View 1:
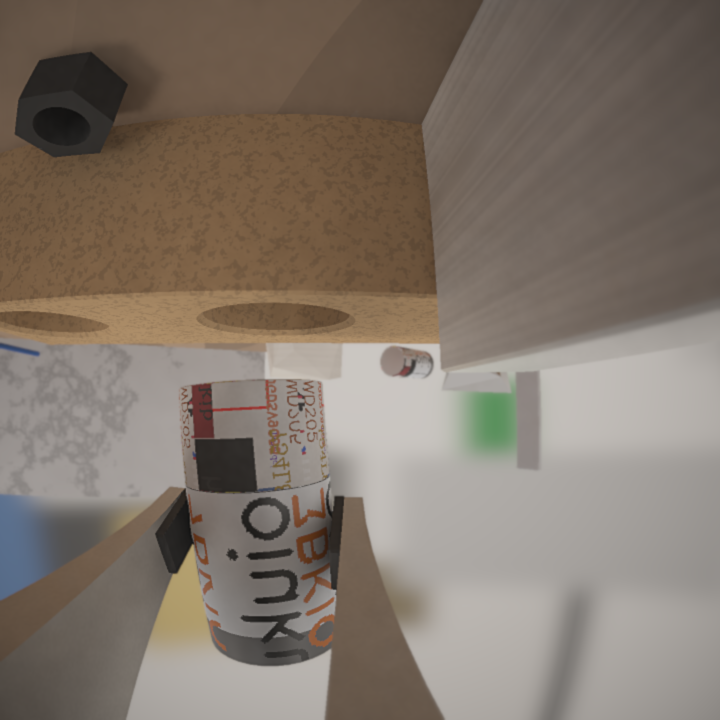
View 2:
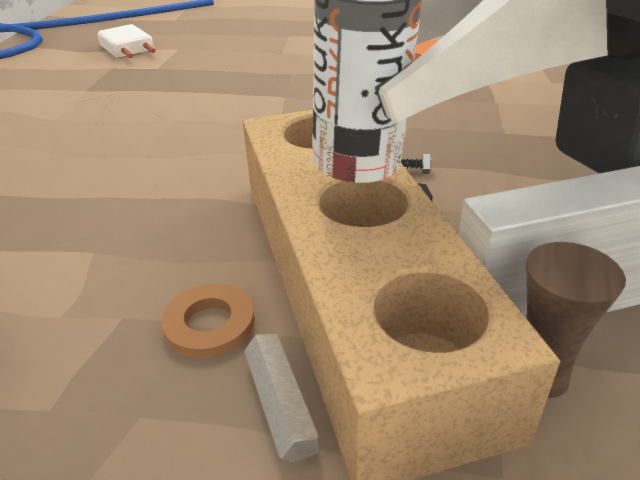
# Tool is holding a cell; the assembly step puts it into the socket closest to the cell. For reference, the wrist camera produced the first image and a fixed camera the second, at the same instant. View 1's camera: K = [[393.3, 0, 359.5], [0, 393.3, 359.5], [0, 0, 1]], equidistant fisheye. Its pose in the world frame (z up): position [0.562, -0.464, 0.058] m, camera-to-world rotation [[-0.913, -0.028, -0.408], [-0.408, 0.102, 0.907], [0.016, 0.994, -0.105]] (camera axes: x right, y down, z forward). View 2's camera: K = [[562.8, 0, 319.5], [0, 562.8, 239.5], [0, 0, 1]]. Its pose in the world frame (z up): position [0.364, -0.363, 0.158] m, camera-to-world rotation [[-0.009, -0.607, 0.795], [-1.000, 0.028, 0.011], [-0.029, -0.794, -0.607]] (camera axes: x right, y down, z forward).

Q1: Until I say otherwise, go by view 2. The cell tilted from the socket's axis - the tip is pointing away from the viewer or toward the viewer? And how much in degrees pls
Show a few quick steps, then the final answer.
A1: If it were straight, the cell would be seen about 61° from end-on
It's seen about 58° from end-on
Its back end leans 61 - 58 = 3° toward the viewer, so its tip points away from the viewer
Answer: 3 degrees away
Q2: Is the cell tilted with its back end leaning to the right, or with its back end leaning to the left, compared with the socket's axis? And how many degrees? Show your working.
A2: Tip at [356, 158]
50 mm back along its center line: [366, 22]
If it were straight, that would be at [358, 20]
The difference has a component of 8.2 px to the right
At about 3.16 px/mm, that's 8.2 / 3.16 = 2.6 mm
Its back end leans asin(2.6 / 50) = 3° that way, so its tip points to the left
Answer: 3 degrees right
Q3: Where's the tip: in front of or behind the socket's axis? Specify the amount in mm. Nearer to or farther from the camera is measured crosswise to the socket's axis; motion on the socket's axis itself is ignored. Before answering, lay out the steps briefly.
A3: View 2: tip at [356, 158], socket at [363, 198]
View 1: tip at [250, 385], socket at [275, 322]
Let g be the gap along the axis, d the offset away from view 2's camera, and s the offset to the right in view 2
s ≈ -2.8 mm
In view 2 it looks 14.9 mm out along the axis: 0.84 g + 0.55 d = 14.9
In view 1 it looks -5.7 mm across the axis (right is positive): -0.96 d + 0.28 s = -5.7
Solving: g = 14.4 mm, d = 5.1 mm
Answer: 5.1 mm behind
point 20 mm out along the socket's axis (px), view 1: [275, 410]
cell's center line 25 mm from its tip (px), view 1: [259, 494]
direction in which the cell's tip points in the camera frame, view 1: [-0.08, -0.99, 0.13]
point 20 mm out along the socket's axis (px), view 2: [364, 152]
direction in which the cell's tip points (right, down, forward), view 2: [-0.02, 0.77, 0.64]
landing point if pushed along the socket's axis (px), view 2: [356, 191]
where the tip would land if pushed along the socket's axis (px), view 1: [251, 323]
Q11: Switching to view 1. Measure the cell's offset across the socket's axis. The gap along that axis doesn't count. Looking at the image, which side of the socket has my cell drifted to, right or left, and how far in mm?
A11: Left, 5.6 mm
